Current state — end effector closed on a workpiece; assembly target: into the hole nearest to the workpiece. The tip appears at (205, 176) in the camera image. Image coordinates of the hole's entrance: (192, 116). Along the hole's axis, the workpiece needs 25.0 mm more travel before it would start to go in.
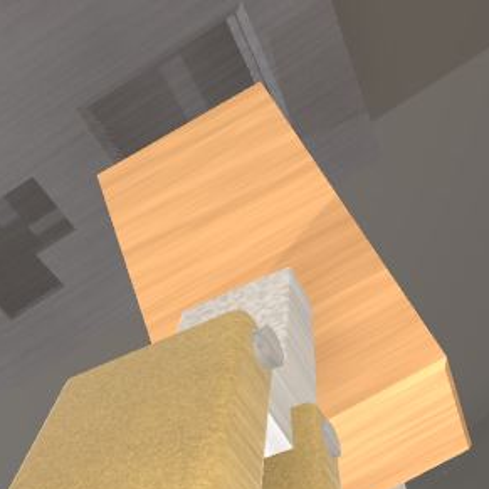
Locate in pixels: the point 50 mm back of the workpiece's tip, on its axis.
(276, 319)

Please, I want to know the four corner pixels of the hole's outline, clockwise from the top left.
(87, 110), (237, 14), (285, 122), (153, 206)

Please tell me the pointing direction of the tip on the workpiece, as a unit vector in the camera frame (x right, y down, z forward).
[-0.35, -0.73, 0.59]

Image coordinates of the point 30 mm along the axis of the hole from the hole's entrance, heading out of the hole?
(232, 168)

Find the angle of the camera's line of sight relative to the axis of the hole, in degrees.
27°

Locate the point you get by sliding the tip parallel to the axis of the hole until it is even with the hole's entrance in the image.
(175, 133)

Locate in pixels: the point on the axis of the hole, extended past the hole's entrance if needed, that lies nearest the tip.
(224, 158)

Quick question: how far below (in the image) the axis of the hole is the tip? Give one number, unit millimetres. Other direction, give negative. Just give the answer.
3.4

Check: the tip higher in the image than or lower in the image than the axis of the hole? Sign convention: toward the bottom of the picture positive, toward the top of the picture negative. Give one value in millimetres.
3.4

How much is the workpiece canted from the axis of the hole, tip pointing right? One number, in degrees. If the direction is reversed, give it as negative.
3

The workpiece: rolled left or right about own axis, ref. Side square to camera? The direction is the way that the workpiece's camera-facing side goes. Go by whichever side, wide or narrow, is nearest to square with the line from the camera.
Left

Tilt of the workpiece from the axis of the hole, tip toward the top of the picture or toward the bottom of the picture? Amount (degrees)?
Up, 6°

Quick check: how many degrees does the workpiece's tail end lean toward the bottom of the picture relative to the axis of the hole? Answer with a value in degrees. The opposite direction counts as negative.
6

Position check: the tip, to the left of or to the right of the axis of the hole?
Left

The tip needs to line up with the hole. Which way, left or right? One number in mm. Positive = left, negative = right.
-4.9

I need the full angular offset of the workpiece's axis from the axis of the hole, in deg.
7°
